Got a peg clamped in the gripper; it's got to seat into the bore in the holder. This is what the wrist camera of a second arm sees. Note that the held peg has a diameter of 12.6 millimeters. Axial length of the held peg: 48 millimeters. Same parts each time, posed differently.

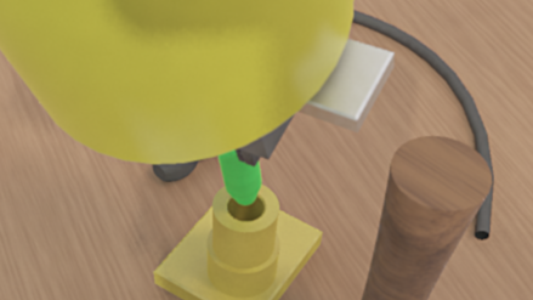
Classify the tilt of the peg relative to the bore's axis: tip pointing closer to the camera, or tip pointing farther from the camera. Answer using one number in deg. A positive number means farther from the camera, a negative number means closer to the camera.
5

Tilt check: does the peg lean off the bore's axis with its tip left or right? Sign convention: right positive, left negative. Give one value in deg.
8
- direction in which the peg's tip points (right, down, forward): [0.12, 0.47, 0.87]

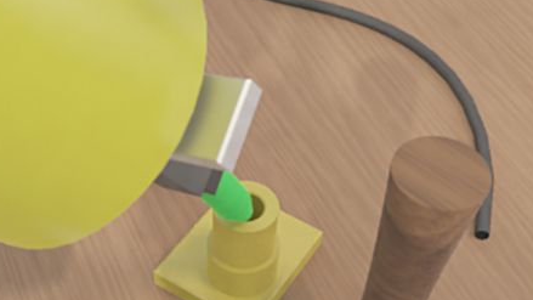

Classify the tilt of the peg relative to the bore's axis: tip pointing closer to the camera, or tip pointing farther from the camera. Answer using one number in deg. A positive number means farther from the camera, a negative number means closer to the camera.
11

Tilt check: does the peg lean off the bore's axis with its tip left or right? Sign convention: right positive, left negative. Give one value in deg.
28
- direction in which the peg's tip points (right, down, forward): [0.45, 0.36, 0.82]

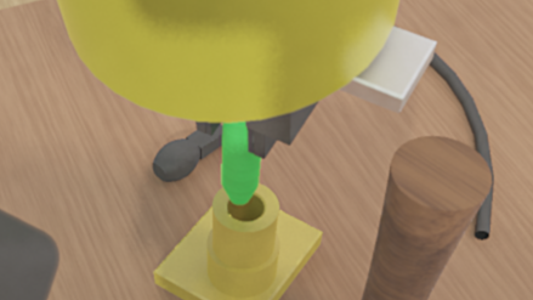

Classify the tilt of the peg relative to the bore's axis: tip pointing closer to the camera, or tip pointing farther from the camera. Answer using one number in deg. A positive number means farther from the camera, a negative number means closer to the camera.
0

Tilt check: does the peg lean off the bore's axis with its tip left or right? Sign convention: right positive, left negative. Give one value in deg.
0
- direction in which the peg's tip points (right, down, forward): [-0.03, 0.55, 0.83]

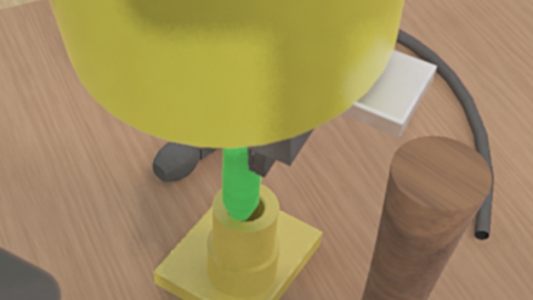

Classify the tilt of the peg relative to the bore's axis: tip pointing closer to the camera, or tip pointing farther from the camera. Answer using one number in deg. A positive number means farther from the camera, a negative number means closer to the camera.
0

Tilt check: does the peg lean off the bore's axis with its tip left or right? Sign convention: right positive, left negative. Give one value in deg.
0
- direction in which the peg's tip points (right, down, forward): [-0.03, 0.55, 0.83]

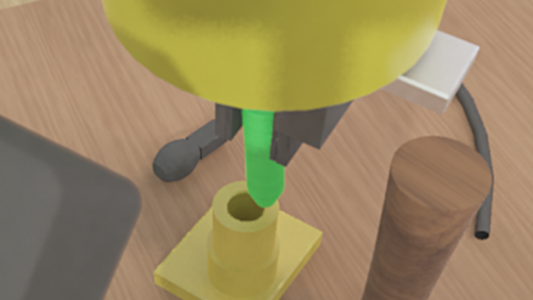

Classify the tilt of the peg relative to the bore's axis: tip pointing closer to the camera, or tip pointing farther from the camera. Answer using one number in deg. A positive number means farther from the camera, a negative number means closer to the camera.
4

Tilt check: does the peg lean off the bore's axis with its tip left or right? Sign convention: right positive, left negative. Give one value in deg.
4
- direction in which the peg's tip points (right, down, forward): [0.05, 0.49, 0.87]

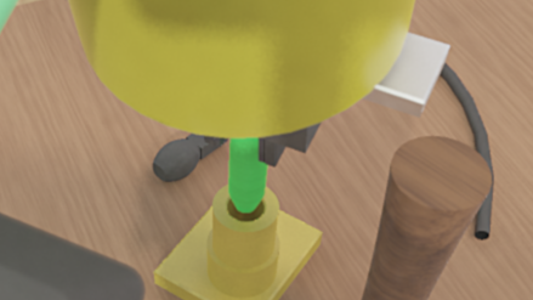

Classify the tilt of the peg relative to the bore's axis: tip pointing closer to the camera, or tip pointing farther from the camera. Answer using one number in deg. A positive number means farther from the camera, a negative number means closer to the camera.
0

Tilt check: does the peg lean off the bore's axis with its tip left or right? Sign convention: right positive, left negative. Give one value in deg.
0
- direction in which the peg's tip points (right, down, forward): [-0.03, 0.55, 0.83]

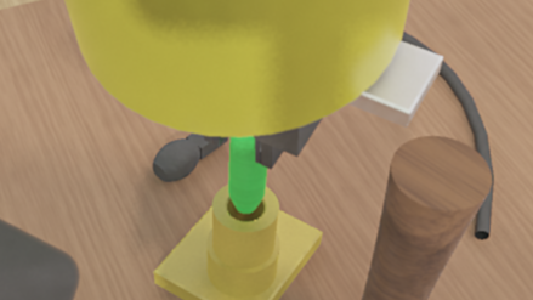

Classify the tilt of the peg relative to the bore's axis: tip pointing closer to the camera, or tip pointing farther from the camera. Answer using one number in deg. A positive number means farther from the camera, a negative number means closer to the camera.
0

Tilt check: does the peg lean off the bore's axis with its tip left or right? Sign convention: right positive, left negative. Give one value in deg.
0
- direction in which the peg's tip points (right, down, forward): [-0.03, 0.55, 0.83]
